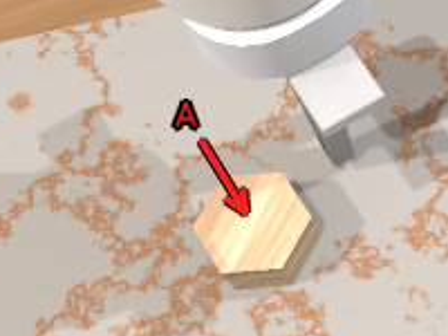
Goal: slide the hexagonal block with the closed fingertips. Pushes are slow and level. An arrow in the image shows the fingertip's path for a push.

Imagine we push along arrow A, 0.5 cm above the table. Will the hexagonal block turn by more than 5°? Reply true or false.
false
